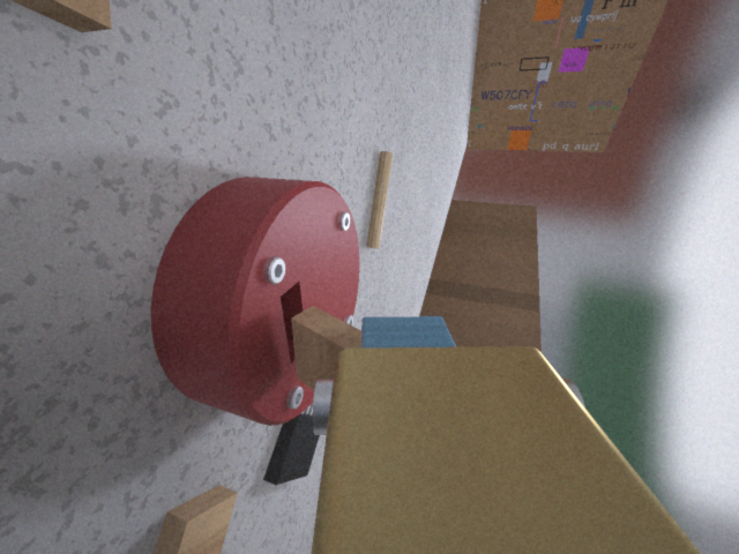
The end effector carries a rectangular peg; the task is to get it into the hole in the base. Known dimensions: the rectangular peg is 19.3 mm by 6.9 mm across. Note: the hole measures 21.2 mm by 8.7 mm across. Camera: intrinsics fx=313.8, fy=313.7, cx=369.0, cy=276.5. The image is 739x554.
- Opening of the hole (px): [295, 323]
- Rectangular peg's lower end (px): [304, 343]
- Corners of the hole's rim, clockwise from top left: [280, 296], [299, 280], [307, 344], [290, 364]
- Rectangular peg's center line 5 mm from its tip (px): [318, 351]
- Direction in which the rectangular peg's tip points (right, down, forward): [-0.80, -0.32, 0.52]
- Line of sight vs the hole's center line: 61°
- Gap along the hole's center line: 4.7 mm
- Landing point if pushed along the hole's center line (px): [289, 339]
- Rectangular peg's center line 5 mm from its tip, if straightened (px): [322, 347]
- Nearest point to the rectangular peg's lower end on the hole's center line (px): [310, 326]
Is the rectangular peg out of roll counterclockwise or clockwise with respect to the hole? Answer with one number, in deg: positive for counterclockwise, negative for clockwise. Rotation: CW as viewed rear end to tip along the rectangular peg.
-1
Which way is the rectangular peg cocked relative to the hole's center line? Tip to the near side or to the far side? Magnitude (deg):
Far side, 11°
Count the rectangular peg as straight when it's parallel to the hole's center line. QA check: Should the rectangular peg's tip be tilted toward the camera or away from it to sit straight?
The tip should be tilted 11° toward the camera.
